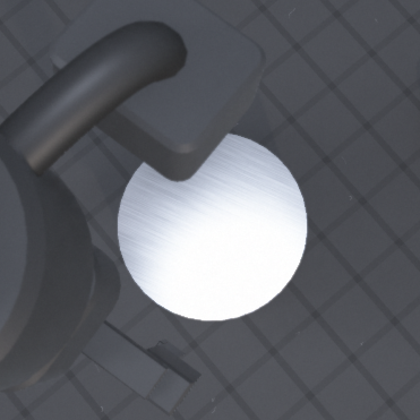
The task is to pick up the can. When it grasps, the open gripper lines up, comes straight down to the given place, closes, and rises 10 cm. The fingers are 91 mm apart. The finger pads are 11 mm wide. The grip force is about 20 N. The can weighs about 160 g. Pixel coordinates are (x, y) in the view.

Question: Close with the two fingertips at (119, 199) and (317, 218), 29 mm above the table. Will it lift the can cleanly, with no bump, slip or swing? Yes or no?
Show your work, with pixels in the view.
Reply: Way in: clear.
The fingers overlap it by 6 mm from their tips.
Width at the pads: 83 mm
Once gripped, the pads press on it about 5° from head-on.
Weight: about 160 g
Center of mass: (214, 229), 8 mm horizontally from the middle of where it's gripped
The pads can hold that.
Answer: Yes
